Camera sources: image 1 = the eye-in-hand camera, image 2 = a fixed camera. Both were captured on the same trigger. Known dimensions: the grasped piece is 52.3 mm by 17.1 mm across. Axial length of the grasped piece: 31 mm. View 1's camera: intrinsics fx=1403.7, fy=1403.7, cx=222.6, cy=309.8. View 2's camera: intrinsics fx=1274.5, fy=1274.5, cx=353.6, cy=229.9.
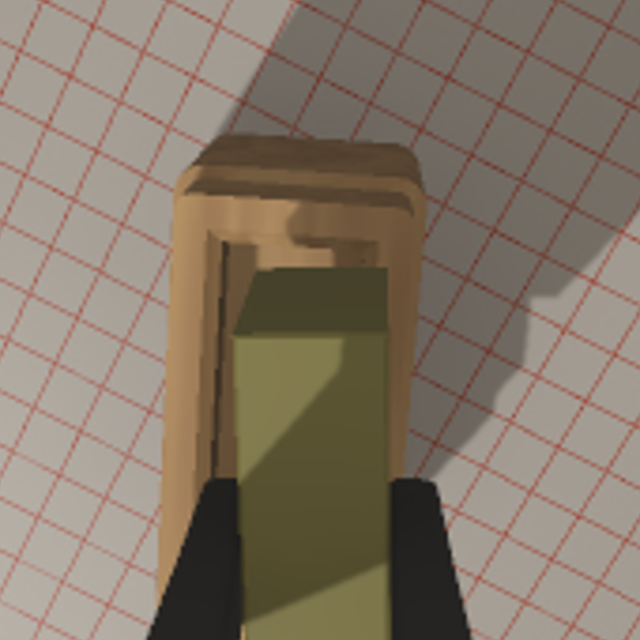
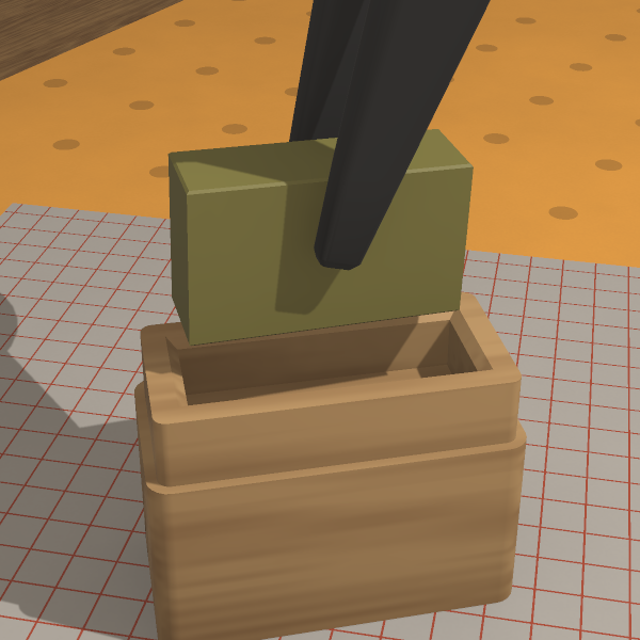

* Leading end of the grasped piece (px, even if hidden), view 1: [326, 454]
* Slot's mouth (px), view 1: [279, 439]
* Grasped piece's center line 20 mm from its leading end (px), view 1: [319, 515]
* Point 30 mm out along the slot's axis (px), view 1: [261, 522]
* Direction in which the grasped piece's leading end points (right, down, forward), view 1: [0.11, -0.27, 0.96]
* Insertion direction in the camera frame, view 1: [0.11, -0.24, 0.96]
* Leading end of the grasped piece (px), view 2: [315, 305]
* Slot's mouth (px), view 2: [326, 352]
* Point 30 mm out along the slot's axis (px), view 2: [327, 211]
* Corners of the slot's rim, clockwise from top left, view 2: [176, 340], [450, 311], [479, 364], [187, 399]
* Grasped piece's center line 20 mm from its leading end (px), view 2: [319, 212]
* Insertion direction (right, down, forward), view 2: [-0.02, 0.88, 0.47]
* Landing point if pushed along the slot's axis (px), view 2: [315, 334]
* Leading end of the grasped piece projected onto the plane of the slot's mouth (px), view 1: [327, 439]
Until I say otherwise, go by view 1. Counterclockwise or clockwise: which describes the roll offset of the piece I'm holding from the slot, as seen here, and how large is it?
Counterclockwise, 5°.
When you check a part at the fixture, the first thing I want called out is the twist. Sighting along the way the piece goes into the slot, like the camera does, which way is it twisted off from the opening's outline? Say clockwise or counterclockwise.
counterclockwise
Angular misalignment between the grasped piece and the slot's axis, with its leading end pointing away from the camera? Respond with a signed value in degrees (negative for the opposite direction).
-2
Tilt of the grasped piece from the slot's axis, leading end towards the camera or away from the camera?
Towards
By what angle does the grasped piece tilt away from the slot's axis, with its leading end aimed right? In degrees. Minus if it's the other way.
0
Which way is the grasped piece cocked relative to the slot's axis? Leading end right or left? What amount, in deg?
0 degrees
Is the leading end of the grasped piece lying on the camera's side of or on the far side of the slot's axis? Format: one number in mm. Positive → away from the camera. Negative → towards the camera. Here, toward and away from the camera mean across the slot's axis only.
-1
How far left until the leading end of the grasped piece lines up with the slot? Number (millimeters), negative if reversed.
7
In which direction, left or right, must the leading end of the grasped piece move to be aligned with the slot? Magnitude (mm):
7 mm left
